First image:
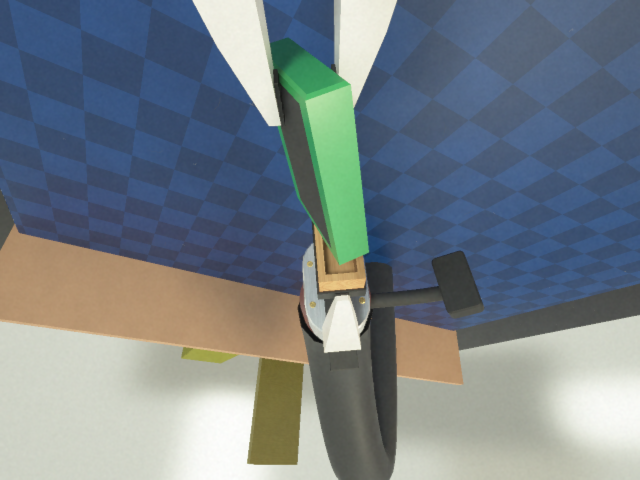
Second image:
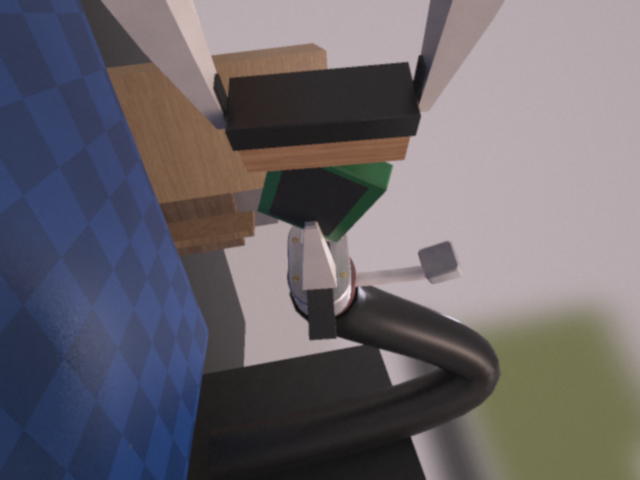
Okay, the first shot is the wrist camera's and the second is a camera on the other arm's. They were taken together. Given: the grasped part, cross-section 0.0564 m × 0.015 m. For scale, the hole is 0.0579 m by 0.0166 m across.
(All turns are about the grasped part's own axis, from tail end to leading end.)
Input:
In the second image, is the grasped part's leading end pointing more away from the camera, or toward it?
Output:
toward

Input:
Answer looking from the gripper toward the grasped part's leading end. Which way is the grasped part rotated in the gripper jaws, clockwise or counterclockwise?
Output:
counterclockwise
